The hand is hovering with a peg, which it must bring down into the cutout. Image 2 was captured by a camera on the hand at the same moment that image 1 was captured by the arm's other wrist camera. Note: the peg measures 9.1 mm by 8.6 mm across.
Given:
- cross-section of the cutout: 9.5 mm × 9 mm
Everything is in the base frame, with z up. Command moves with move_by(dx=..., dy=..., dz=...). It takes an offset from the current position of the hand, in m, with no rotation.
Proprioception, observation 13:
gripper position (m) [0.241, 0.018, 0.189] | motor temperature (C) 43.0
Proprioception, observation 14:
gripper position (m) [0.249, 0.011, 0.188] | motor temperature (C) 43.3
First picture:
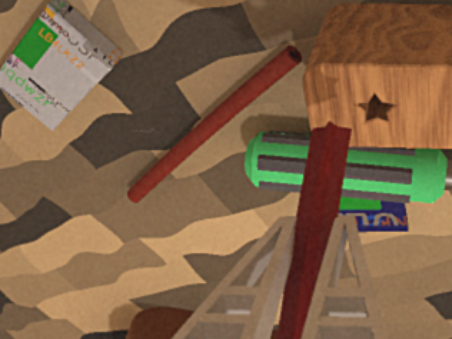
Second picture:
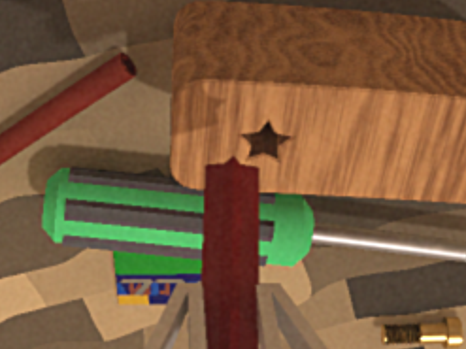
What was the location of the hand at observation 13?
[0.241, 0.018, 0.189]
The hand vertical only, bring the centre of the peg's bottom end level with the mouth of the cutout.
move_by(dx=0.000, dy=0.000, dz=-0.014)
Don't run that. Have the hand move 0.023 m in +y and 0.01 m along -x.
move_by(dx=-0.010, dy=0.023, dz=0.000)
